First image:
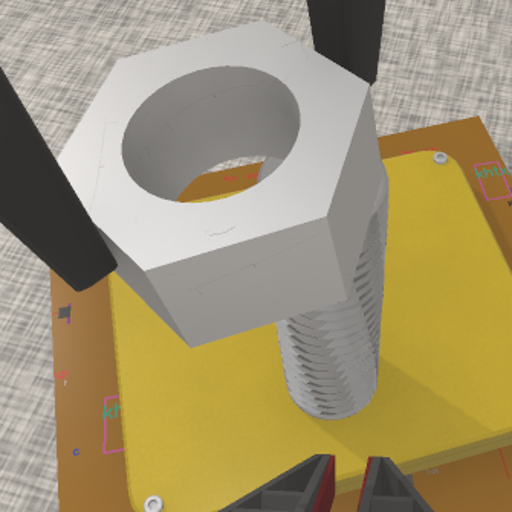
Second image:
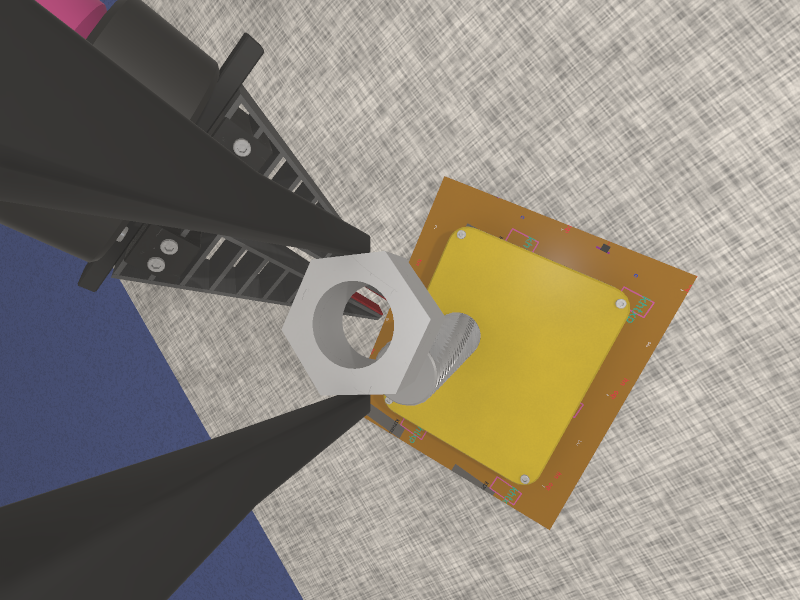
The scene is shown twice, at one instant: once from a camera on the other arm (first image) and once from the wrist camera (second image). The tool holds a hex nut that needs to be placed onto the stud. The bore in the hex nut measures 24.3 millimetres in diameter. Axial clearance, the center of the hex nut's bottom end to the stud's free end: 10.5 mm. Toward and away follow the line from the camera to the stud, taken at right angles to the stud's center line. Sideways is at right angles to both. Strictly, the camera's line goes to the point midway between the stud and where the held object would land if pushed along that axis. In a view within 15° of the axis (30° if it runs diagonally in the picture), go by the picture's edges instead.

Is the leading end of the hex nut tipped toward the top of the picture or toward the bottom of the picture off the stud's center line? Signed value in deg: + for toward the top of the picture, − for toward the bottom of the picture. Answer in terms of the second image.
-3

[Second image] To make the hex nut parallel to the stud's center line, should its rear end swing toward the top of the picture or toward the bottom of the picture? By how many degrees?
Down, 3°

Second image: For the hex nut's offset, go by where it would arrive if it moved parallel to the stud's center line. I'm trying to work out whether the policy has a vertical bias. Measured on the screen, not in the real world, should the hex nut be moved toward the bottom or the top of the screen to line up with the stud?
Bottom

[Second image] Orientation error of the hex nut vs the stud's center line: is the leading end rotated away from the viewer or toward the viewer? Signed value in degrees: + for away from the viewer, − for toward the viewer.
6

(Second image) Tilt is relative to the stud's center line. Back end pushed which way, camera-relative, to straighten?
Away from the camera.
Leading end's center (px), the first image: (244, 217)
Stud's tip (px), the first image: (322, 177)
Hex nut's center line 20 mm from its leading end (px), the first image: (211, 131)
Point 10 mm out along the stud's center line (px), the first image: (320, 140)
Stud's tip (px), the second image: (404, 373)
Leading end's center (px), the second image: (377, 321)
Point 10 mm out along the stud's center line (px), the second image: (393, 380)
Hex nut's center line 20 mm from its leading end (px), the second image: (352, 324)
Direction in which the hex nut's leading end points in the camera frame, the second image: [0.29, 0.01, 0.96]
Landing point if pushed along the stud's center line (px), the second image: (389, 317)
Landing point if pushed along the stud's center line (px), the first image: (251, 254)

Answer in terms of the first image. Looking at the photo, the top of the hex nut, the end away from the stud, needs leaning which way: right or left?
right

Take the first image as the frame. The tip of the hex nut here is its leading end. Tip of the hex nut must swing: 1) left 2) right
1
